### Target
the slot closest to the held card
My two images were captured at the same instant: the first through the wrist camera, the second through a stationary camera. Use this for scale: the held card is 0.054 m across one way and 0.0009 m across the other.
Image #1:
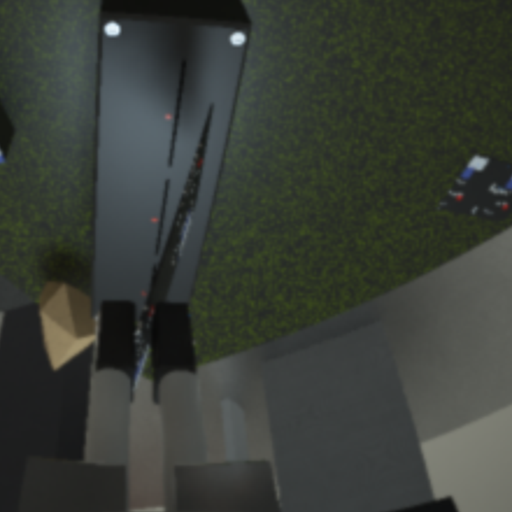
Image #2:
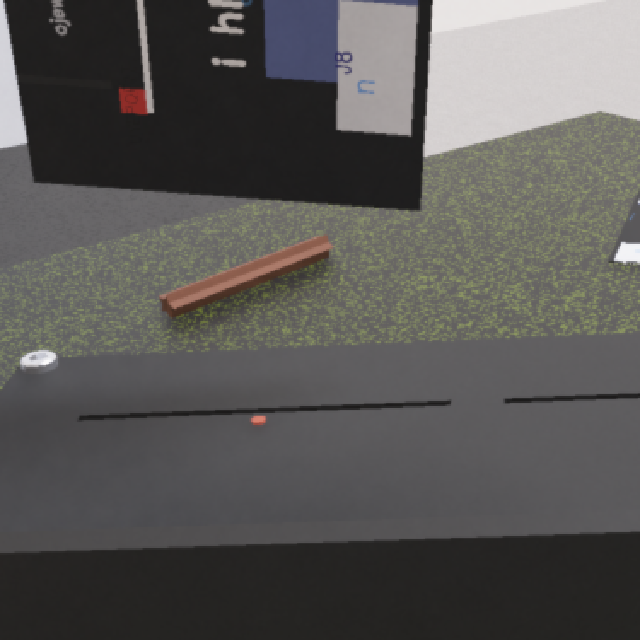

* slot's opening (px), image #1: (176, 116)
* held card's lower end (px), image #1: (203, 157)
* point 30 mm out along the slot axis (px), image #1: (181, 161)
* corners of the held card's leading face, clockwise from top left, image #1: (210, 106), (213, 106), (197, 199), (194, 199)
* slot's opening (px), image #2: (262, 410)
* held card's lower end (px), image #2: (228, 195)
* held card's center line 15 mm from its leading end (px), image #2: (223, 100)
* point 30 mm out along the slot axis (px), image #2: (233, 210)
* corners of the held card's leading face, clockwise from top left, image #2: (45, 180), (410, 207), (410, 211), (43, 184)
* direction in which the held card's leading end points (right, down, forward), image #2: [-0.07, 0.70, 0.71]
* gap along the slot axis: 29.5 mm
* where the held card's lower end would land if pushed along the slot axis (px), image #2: (256, 387)
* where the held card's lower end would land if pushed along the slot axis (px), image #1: (196, 113)

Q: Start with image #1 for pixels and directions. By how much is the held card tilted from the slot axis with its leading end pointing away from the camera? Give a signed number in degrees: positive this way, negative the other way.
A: -4.8

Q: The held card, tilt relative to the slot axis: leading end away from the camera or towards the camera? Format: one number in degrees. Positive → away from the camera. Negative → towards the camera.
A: -4.8

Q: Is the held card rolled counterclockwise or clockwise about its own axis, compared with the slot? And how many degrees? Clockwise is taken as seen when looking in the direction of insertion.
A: 1.2 degrees counterclockwise

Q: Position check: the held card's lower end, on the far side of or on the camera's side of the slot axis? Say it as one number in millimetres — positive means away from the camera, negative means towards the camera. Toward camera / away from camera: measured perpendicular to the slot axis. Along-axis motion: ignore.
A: -0.4

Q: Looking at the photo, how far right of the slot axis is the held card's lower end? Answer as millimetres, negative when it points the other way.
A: 8.6

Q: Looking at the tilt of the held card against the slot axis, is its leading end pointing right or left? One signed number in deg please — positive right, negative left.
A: 17.9

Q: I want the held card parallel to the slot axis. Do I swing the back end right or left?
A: right

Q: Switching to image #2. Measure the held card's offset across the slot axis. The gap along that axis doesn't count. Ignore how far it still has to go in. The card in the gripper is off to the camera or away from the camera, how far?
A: Away from the camera, 8.6 mm.
